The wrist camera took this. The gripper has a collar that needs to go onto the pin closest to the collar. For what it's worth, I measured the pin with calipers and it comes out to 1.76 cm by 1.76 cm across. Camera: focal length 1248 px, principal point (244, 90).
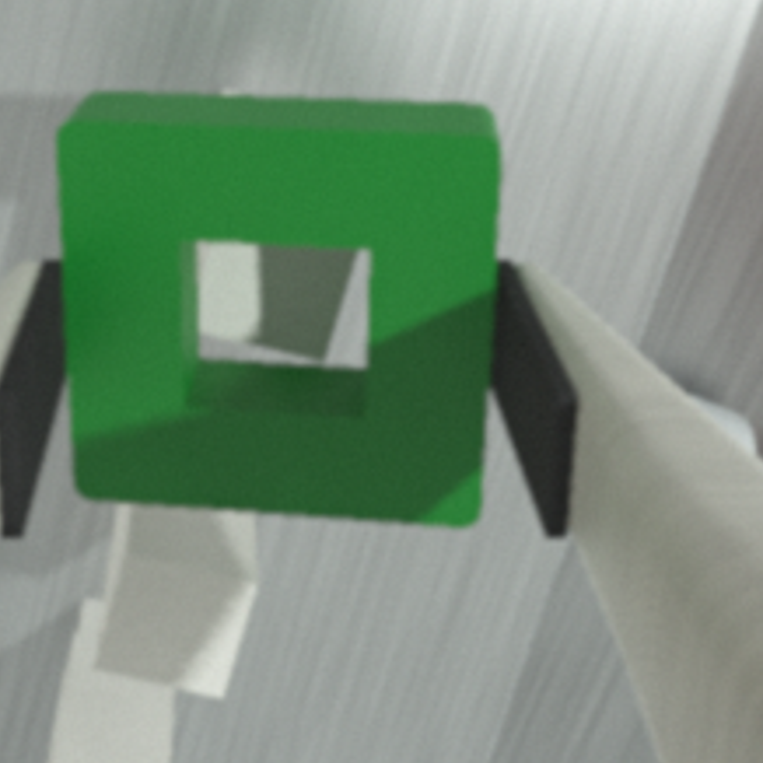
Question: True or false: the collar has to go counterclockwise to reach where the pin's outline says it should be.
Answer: False.
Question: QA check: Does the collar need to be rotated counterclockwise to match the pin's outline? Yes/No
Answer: No
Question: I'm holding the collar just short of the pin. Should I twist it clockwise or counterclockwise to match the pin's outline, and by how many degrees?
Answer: Clockwise, 15 degrees.
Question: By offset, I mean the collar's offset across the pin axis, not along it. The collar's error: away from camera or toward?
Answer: Toward the camera.
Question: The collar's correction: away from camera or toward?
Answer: Away from the camera.
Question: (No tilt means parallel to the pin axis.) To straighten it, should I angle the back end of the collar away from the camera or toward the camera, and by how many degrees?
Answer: Toward the camera, 4 degrees
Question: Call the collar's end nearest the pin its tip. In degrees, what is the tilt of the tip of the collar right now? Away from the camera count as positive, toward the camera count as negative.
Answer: -4°
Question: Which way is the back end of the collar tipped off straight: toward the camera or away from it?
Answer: The back end is tipped away from the camera.
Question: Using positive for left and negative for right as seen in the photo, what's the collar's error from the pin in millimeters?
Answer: -0.9 mm
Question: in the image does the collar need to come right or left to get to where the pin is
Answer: left
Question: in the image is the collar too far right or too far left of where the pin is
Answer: too far right
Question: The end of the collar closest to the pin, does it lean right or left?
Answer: It leans right.
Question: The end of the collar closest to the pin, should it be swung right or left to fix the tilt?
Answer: It should be swung left.
